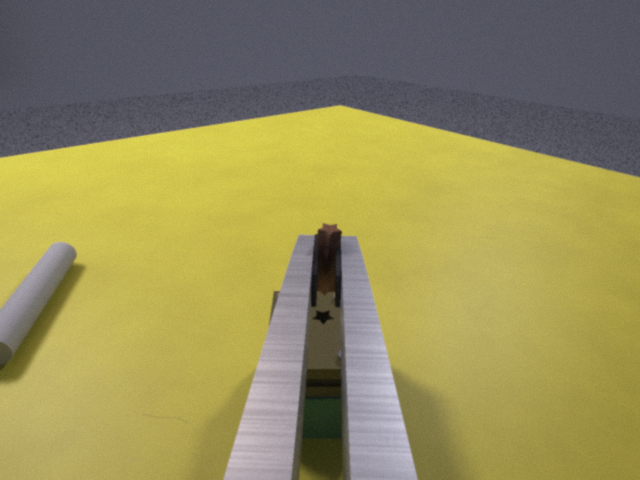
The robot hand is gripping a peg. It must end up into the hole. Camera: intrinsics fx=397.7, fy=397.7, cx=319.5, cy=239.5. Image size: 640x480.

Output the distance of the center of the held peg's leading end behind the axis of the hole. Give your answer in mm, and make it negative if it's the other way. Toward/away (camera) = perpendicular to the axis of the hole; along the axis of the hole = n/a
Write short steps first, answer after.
Lower end at [324, 288], hole at [323, 316]
Gap along the axis ≈ 25.0 mm
Pushed straight in, it lands at [323, 342]
Its miss has a component of 25.9 px toward the viewer
Scale that way ≈ 1.75 px/mm
Offset = 25.9 / 1.75 = 14.8 mm
Answer: -14.8
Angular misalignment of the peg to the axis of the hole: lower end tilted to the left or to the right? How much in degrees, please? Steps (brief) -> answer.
Lower end at [324, 288]
20 mm back along its center line: [329, 239]
If it were straight, that would be at [325, 238]
The difference has a component of 3.2 px to the right
At about 3.13 px/mm, that's 3.2 / 3.13 = 1.0 mm
Its tail end leans asin(1.0 / 20) = 3° that way, so its lower end points to the left
Answer: 3° left
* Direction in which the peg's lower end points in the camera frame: [-0.06, 0.85, 0.52]
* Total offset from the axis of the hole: 14.8 mm
